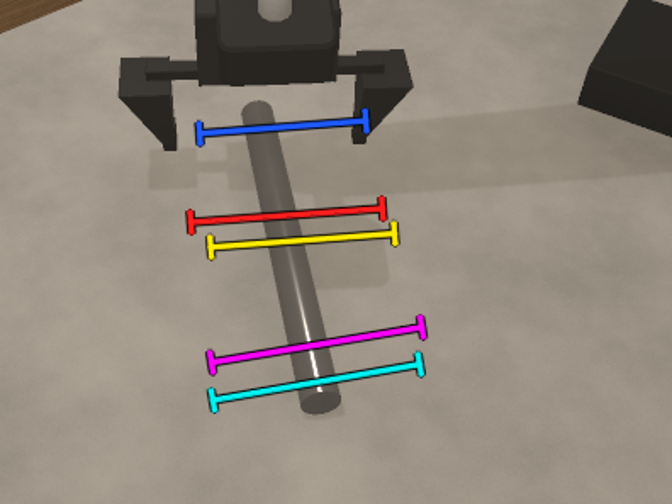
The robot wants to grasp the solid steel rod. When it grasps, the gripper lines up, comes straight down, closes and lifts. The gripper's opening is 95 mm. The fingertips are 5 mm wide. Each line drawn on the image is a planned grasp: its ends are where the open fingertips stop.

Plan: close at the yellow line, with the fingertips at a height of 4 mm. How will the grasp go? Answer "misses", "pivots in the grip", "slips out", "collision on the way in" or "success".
success
